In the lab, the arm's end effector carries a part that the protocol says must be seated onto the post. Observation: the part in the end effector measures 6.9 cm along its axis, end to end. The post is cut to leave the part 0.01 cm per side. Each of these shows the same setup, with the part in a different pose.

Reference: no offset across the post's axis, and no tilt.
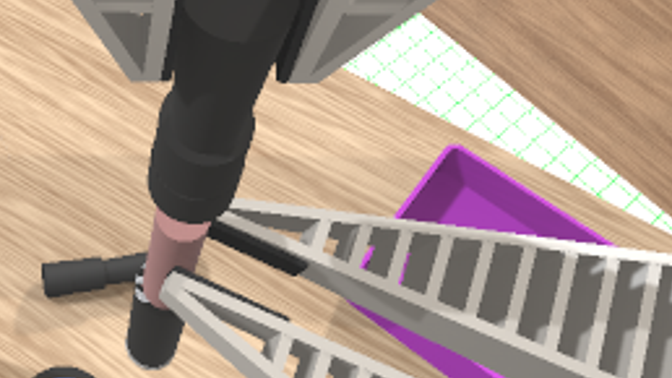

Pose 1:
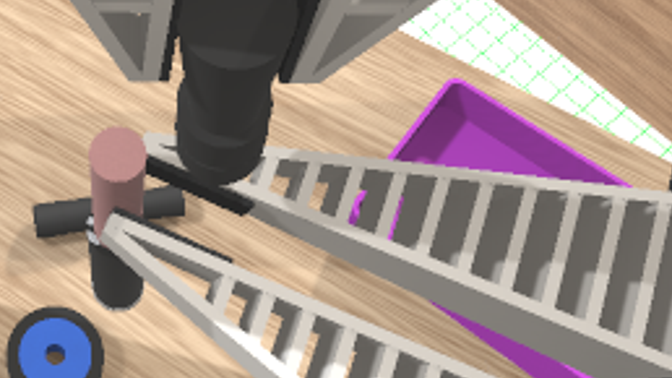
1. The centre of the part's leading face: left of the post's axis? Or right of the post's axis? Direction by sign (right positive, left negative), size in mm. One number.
18.0
